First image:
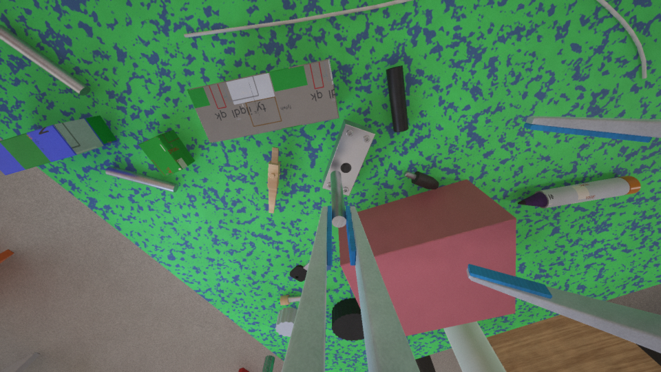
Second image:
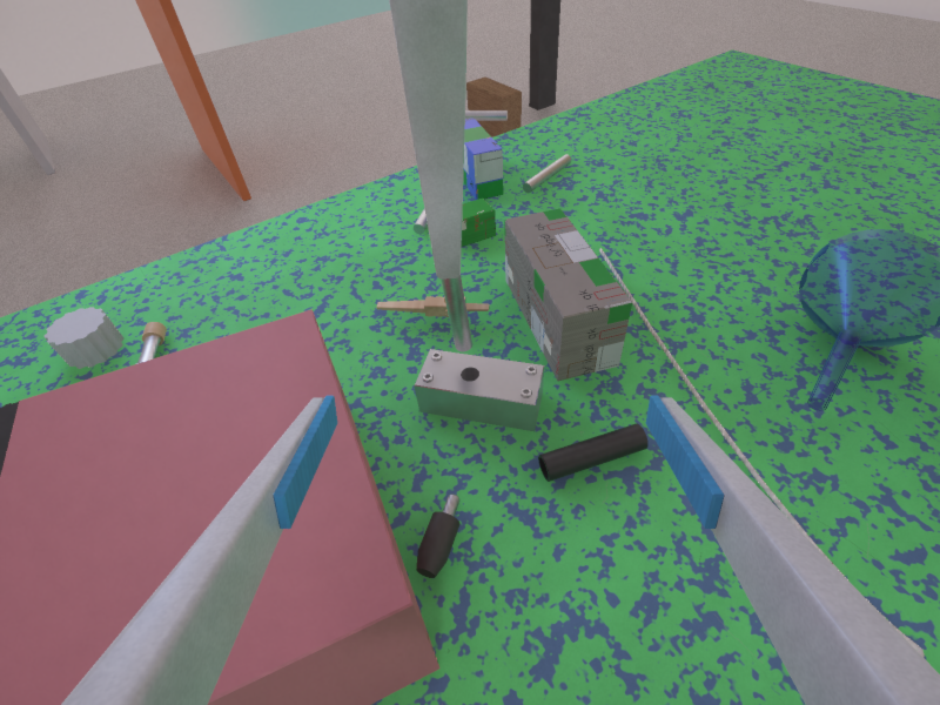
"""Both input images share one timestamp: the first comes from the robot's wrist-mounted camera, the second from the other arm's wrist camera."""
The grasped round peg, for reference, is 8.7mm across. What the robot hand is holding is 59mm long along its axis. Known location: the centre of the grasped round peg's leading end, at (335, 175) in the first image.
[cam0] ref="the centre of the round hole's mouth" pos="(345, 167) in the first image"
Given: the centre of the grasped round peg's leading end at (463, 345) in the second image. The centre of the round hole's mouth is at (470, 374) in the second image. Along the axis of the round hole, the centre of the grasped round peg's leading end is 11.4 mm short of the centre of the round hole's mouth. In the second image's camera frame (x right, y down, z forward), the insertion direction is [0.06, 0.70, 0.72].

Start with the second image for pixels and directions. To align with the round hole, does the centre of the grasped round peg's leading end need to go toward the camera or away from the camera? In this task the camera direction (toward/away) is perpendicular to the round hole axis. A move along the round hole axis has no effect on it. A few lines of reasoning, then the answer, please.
The second image: tip at (463, 345), round hole at (470, 374)
The first image: tip at (335, 175), round hole at (345, 167)
Let g be the gap along the axis, d the offset away from the second image's camera, and s the offset to the right in the second image
s ≈ -1.6 mm
In the second image it looks 14.3 mm out along the axis: 0.67 g + 0.74 d = 14.3
In the first image it looks -9.1 mm across the axis (right is positive): -0.98 d + 0.18 s = -9.1
Solving: g = 11.4 mm, d = 9.0 mm
Answer: Toward

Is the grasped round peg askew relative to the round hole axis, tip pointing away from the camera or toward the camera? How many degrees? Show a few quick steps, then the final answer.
Tip at (463, 345)
30 mm back along its center line: (454, 298)
If it were straight, that would be at (458, 297)
The difference has a component of 0.4 px toward the camera
At about 1.44 px/mm, that's 0.4 / 1.44 = 0.3 mm
Its rear end leans asin(0.3 / 30) = 1° that way, so its tip points away from the camera
Answer: Away, 1°

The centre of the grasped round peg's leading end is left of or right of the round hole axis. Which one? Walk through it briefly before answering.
Tip at (463, 345), round hole at (470, 374)
Gap along the axis ≈ 11.4 mm
Pushed straight in, it lands at (465, 361)
Its miss has a component of 3.2 px left
Scale that way ≈ 2.02 px/mm
Offset = 3.2 / 2.02 = 1.6 mm
Answer: Left

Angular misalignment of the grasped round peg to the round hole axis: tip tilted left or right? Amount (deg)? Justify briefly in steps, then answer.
Tip at (463, 345)
30 mm back along its center line: (454, 298)
If it were straight, that would be at (458, 297)
The difference has a component of 4.2 px left
At about 2.25 px/mm, that's 4.2 / 2.25 = 1.9 mm
Its rear end leans asin(1.9 / 30) = 4° that way, so its tip points right
Answer: Right, 4°
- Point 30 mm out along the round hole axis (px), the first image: (348, 183)
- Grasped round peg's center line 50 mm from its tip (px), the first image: (338, 212)
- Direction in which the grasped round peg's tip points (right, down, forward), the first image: [-0.01, -0.51, 0.86]
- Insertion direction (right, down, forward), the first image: [-0.01, -0.45, 0.89]
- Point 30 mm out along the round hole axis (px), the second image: (465, 329)
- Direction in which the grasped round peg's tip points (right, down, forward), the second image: [0.12, 0.68, 0.72]
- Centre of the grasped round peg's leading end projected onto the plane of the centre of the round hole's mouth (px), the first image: (335, 169)

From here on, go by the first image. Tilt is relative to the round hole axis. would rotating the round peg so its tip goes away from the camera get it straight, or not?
yes

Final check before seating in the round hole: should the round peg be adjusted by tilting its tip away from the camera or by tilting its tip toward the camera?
It should be adjusted by tilting its tip 4° away from the camera.

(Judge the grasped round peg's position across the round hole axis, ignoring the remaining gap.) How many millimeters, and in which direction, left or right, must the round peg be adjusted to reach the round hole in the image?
9.1 mm, right

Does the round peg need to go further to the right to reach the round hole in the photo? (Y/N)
Y
